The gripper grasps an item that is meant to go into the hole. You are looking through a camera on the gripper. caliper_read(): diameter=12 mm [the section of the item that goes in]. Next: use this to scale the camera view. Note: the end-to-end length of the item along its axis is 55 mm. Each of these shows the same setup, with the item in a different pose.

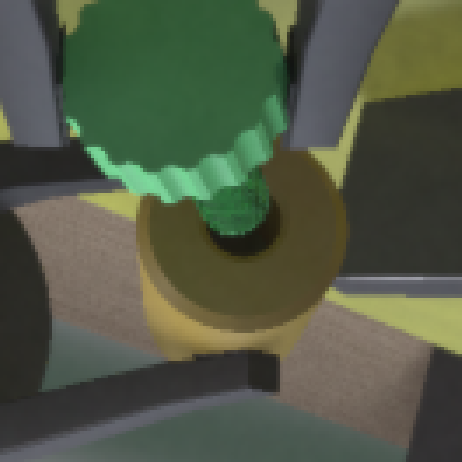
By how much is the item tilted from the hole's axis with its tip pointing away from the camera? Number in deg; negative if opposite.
0
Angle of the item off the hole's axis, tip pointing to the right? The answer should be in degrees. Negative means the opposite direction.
12
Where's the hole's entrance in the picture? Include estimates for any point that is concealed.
[243, 217]
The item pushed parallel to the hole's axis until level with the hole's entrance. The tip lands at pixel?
[232, 216]

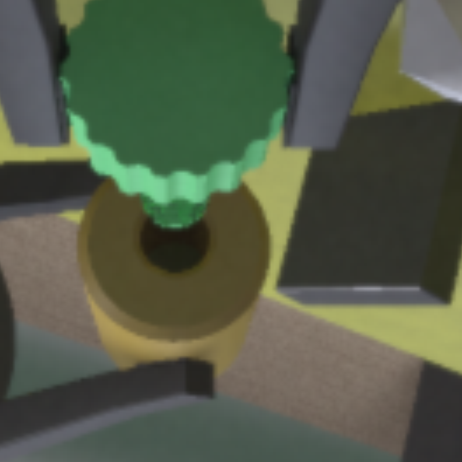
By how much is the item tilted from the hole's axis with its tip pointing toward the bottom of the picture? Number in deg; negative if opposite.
0
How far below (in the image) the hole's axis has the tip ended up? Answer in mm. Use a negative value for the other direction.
0.0
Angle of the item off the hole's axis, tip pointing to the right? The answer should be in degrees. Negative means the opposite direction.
0
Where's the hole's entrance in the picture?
[175, 236]
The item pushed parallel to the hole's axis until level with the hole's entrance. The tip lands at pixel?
[175, 236]

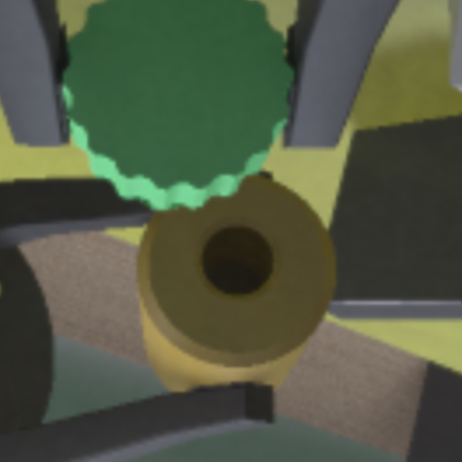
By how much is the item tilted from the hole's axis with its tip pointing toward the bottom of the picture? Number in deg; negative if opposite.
-5
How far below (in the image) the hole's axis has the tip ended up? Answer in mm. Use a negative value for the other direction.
-8.7
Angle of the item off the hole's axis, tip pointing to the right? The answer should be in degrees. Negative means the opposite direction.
-2
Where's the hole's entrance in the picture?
[238, 258]
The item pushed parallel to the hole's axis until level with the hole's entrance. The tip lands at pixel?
[164, 213]

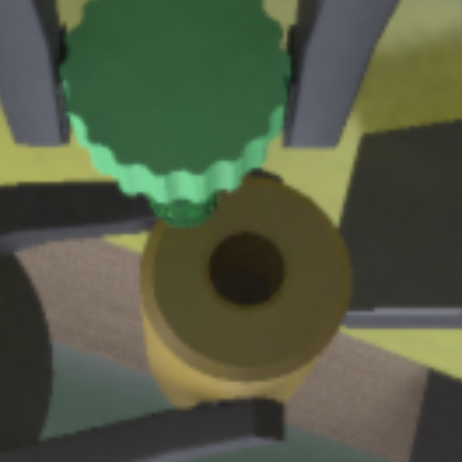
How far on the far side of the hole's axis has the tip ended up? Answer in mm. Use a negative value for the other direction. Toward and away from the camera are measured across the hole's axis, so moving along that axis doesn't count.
8.3
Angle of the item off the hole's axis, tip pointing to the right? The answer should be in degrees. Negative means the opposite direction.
2
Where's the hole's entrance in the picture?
[247, 266]
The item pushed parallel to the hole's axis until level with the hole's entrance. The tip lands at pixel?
[184, 211]

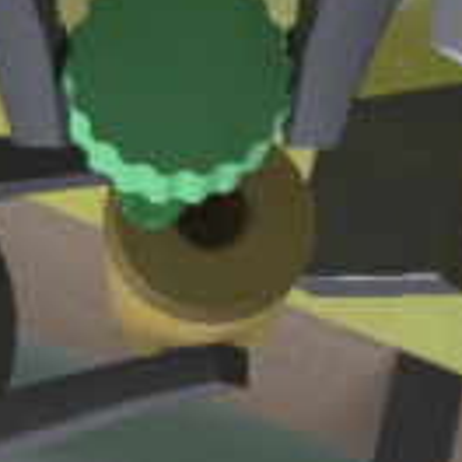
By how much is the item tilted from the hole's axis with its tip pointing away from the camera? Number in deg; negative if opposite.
0
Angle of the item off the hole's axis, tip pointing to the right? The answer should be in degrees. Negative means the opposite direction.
-3
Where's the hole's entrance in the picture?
[211, 209]
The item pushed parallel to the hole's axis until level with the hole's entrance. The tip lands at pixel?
[152, 206]

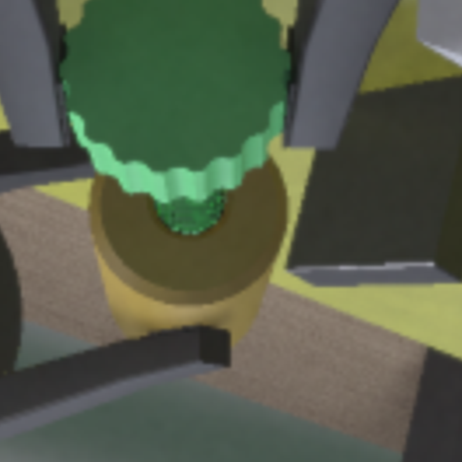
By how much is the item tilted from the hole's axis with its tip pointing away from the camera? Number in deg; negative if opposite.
-1
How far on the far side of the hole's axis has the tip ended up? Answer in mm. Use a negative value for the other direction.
-6.2
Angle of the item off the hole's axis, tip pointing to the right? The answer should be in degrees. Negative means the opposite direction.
3
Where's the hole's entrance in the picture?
[189, 197]
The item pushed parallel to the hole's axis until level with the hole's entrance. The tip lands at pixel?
[189, 230]

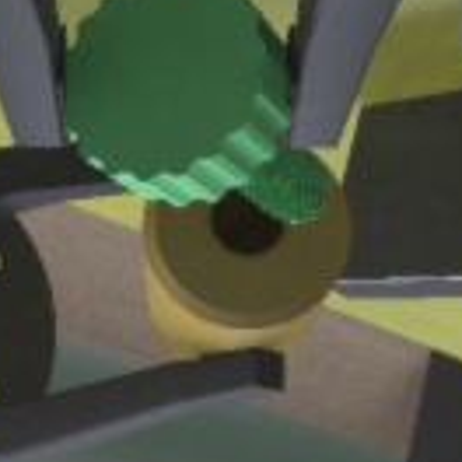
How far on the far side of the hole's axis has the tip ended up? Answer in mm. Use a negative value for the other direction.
2.4
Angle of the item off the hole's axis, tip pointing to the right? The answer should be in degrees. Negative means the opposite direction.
23
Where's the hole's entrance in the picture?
[248, 216]
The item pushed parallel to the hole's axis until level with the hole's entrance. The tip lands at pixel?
[289, 214]

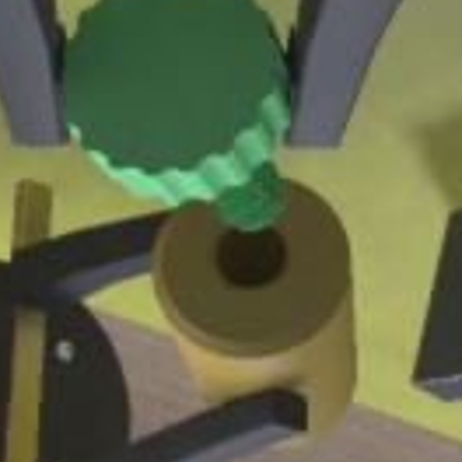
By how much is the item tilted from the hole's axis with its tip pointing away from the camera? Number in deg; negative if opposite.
6
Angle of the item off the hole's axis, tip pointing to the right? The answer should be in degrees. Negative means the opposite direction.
7
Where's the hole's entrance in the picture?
[250, 251]
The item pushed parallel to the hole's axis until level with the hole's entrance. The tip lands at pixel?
[263, 250]
